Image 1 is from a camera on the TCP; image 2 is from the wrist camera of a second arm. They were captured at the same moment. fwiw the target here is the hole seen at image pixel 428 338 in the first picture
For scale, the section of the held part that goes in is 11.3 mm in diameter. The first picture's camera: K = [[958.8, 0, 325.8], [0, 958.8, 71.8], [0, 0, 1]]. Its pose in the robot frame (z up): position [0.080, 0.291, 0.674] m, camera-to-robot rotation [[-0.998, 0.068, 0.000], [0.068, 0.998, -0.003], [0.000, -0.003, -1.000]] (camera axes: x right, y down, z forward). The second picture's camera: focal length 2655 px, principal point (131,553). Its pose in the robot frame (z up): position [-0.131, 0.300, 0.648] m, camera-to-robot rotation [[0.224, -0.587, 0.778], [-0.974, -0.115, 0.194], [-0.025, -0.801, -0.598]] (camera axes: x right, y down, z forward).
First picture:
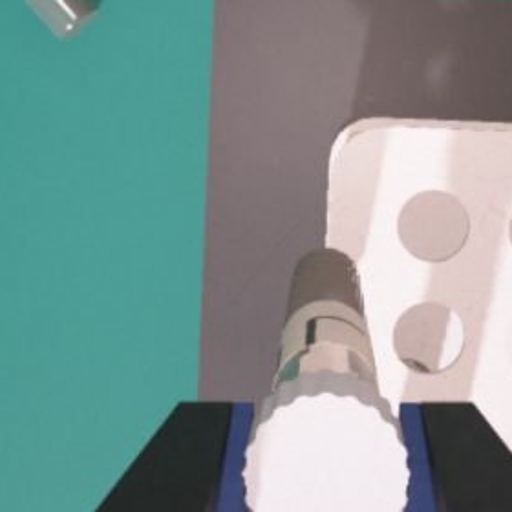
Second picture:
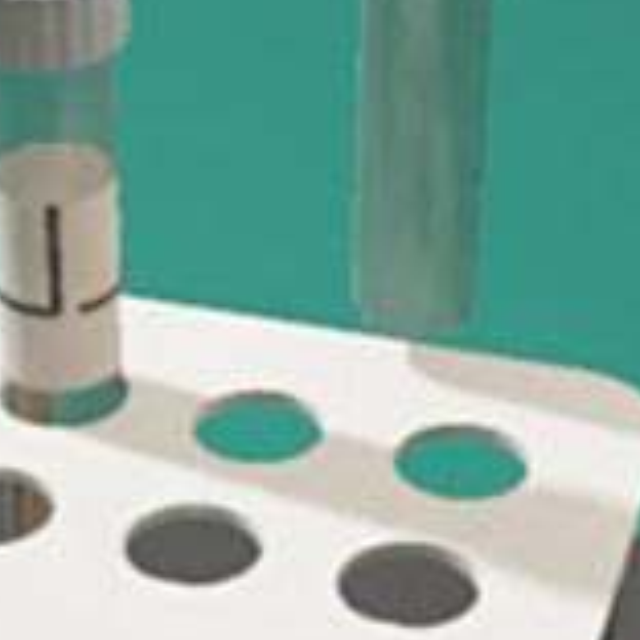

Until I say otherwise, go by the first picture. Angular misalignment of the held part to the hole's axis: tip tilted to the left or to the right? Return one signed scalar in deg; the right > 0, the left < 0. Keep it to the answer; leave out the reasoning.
0
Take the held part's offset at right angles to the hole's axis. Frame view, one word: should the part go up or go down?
down
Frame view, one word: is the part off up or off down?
up
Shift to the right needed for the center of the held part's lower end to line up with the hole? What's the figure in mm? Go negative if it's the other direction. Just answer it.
+17.2
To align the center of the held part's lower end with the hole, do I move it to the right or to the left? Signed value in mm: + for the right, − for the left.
+17.2
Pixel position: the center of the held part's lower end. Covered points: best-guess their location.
(326,280)
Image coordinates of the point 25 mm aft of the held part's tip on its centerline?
(326,319)
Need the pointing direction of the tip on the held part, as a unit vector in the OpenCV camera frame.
[0.00, 0.00, 1.00]
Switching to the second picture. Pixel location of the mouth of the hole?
(258,425)
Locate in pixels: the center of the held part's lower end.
(412,309)
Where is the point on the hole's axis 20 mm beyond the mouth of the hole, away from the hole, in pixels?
(258,233)
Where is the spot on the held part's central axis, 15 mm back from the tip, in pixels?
(419,167)
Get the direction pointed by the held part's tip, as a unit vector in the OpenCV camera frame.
[0.03, 0.80, 0.60]
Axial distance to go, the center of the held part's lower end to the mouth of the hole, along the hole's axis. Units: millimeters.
3.7 mm
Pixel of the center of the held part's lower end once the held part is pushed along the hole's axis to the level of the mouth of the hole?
(411,343)
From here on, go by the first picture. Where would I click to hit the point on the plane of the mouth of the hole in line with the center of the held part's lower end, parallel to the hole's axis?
(326,275)
